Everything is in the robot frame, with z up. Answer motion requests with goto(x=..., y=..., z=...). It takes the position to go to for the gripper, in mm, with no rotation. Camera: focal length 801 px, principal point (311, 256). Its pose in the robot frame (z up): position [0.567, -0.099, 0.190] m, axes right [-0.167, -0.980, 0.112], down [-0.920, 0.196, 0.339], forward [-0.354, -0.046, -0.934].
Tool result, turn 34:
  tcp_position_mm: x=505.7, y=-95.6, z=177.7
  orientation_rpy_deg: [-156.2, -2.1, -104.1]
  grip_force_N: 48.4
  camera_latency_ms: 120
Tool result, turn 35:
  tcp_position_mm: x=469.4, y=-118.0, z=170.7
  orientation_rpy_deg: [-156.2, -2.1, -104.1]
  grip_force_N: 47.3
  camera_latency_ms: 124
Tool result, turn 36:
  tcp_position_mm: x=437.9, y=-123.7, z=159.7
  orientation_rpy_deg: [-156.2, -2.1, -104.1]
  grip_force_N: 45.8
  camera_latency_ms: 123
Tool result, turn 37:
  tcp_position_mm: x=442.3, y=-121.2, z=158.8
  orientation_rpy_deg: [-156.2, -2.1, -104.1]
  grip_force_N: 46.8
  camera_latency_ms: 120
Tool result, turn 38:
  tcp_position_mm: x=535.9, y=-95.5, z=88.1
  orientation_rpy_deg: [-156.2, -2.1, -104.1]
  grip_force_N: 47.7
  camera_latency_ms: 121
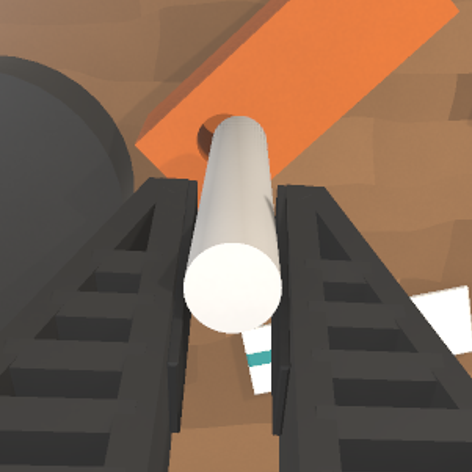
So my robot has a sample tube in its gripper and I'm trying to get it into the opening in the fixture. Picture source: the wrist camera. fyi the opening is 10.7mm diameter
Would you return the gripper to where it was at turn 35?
goto(x=469.4, y=-118.0, z=170.7)

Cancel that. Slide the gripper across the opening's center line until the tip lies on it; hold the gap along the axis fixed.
goto(x=535.2, y=-92.5, z=88.1)

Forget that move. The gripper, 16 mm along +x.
goto(x=551.9, y=-95.5, z=88.1)
